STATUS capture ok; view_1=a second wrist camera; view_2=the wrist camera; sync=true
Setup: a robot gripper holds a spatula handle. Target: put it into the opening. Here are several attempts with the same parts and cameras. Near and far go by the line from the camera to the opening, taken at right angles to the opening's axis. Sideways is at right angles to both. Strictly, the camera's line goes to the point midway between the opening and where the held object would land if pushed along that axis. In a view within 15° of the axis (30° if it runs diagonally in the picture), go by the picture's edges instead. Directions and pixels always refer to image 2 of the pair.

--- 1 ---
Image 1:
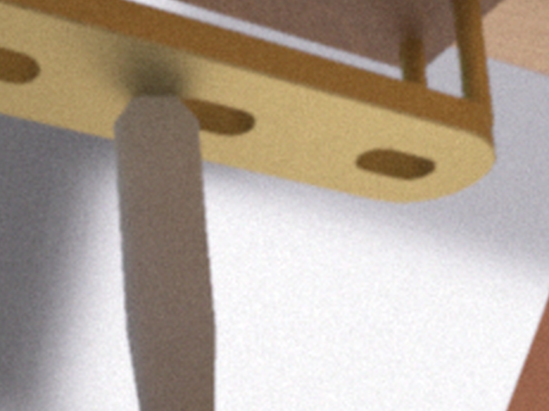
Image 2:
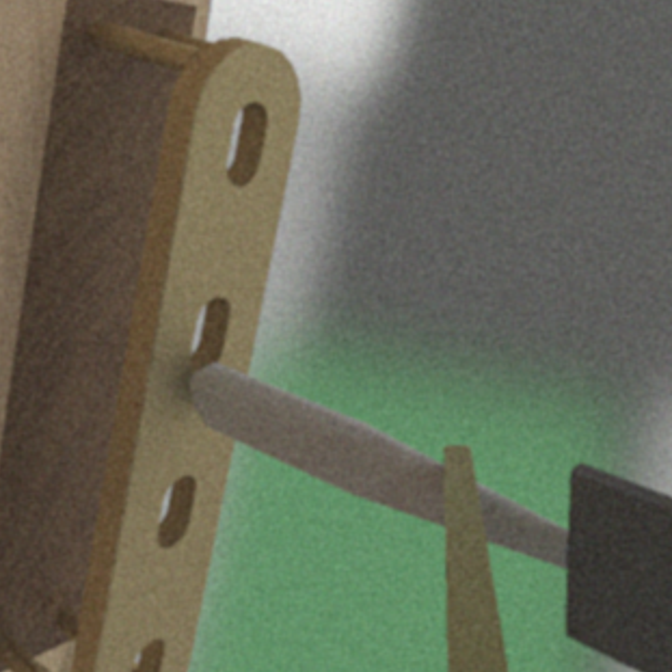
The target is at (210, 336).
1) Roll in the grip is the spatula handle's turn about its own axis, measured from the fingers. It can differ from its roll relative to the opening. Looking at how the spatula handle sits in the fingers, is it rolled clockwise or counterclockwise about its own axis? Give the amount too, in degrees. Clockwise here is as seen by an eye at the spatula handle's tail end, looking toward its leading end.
clockwise, 5 deg

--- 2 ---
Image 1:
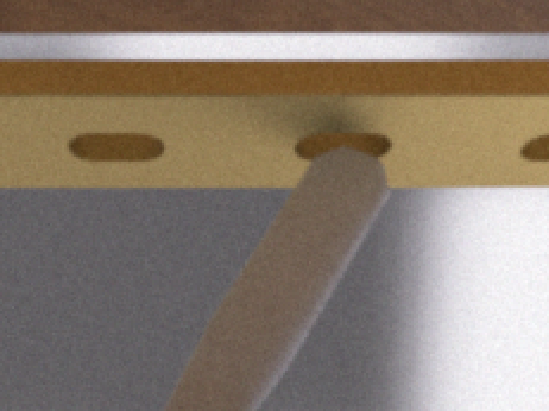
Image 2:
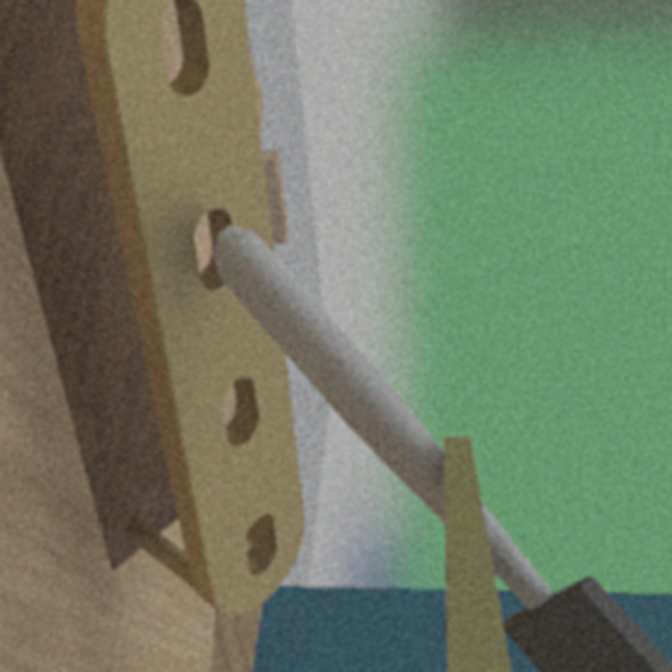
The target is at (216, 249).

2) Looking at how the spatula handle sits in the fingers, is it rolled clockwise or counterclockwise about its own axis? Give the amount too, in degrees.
counterclockwise, 7 deg

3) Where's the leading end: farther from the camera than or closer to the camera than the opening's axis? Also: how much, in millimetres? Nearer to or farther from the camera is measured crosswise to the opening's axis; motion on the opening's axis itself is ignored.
closer, 2.0 mm

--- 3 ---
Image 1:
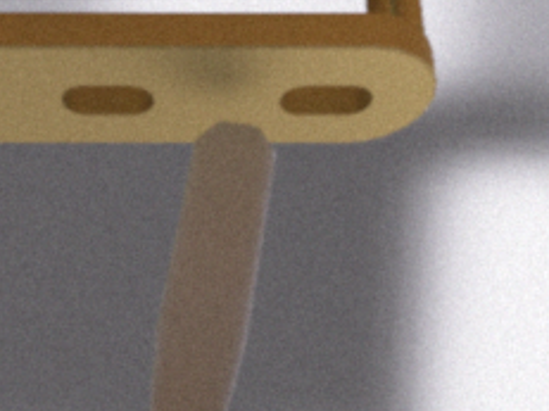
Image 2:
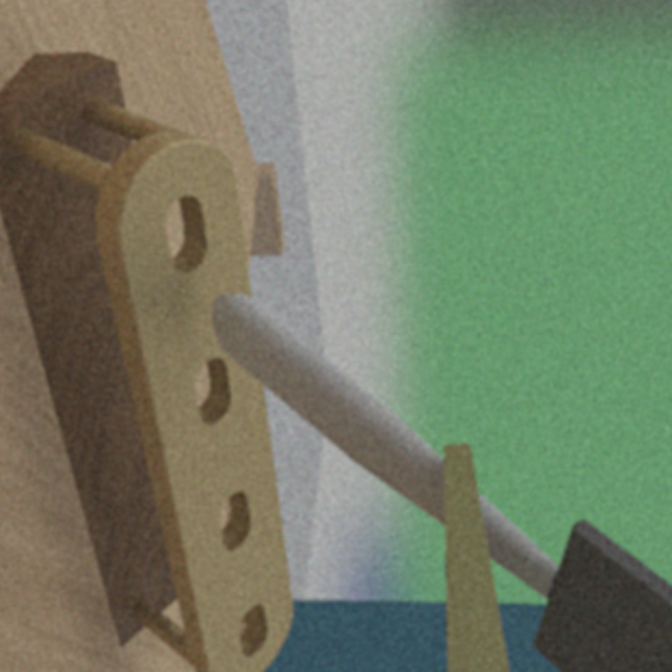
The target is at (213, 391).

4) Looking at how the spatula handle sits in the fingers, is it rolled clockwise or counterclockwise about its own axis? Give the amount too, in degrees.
0 deg

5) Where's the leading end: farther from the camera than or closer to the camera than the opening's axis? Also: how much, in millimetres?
closer, 16.9 mm

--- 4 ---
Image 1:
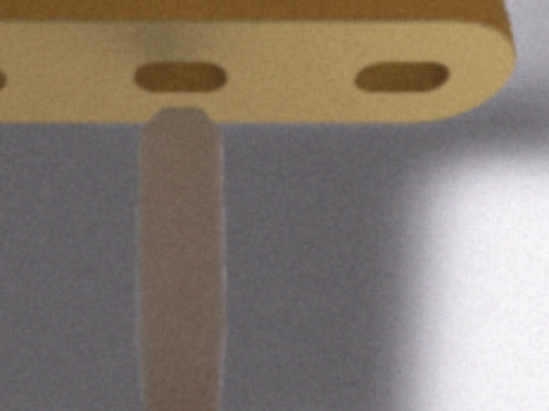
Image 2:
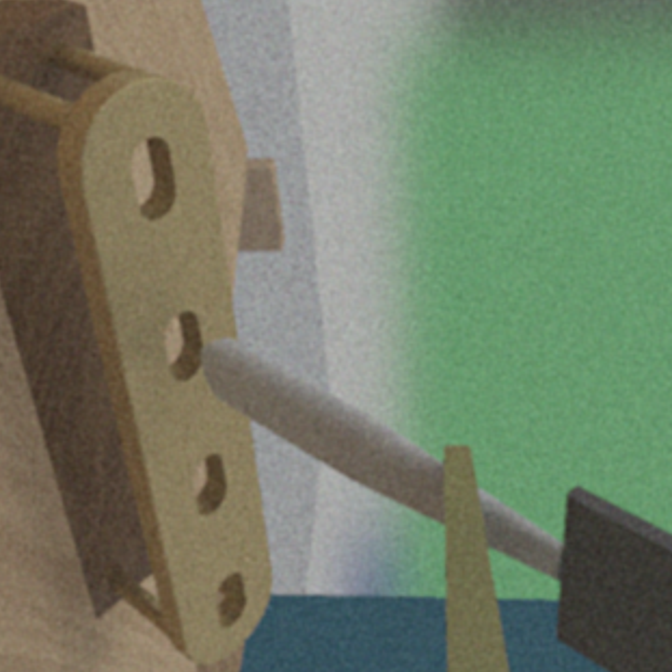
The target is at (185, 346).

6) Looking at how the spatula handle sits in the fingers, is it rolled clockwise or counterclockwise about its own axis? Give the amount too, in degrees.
0 deg

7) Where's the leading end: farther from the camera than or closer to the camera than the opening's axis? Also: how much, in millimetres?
0.0 mm

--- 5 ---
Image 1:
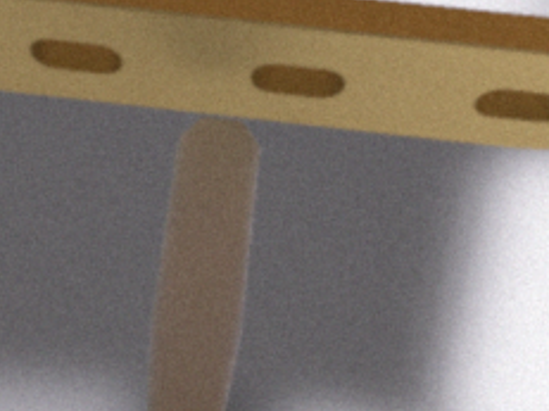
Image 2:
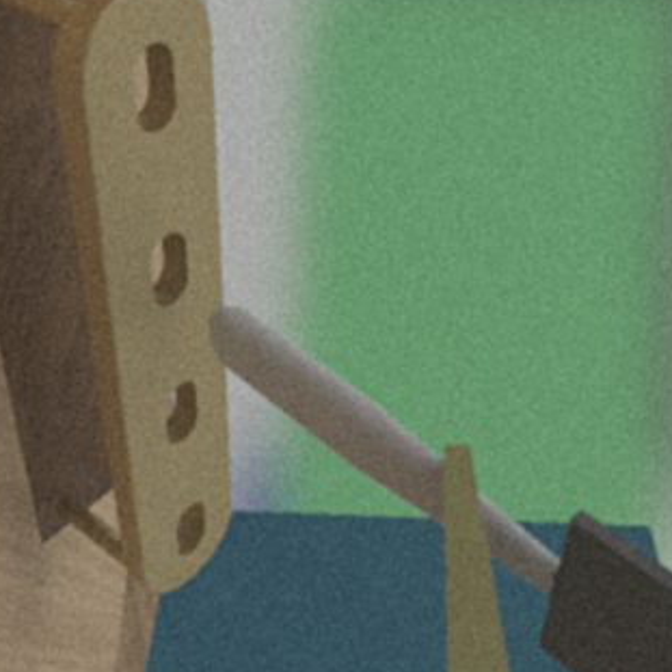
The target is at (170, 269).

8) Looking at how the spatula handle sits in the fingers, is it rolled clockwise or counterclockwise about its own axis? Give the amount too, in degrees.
clockwise, 1 deg

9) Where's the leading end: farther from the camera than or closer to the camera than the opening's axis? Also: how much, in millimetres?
farther, 11.4 mm
